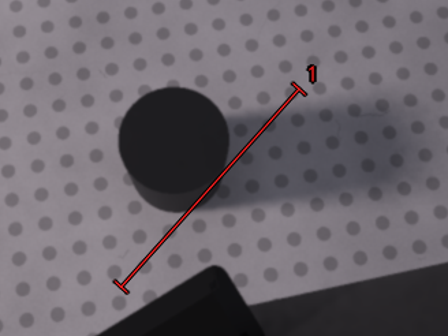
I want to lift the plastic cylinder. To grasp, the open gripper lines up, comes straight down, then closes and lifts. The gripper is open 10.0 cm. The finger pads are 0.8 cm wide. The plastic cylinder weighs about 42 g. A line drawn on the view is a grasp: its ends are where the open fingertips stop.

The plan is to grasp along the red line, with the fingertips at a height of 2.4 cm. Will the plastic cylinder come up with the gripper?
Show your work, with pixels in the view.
Open fingertips: (121, 286) and (299, 89)
Way in: clear.
The fingers overlap it by 1.5 cm from their tips.
They meet a corner or a slope.
That's too steep for friction to hold.
Answer: No.
